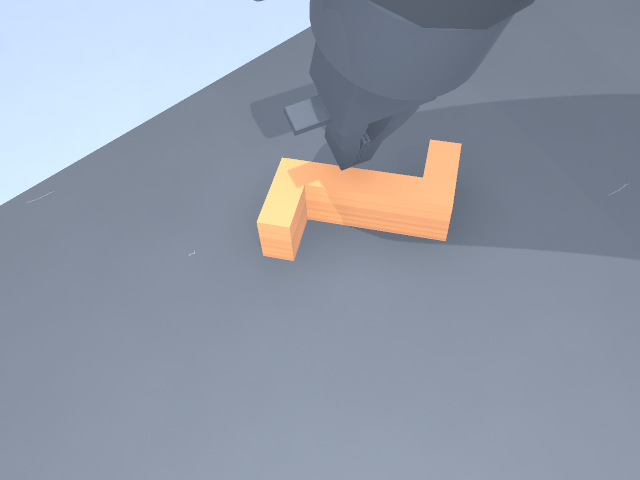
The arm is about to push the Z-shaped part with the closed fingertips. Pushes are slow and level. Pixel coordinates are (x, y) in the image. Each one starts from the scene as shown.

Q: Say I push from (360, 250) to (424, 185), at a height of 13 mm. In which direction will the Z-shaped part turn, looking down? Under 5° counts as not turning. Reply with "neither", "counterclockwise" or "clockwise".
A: counterclockwise

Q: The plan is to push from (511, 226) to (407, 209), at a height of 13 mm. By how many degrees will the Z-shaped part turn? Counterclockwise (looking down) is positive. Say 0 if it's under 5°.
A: 0

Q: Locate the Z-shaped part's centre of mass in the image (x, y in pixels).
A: (363, 199)
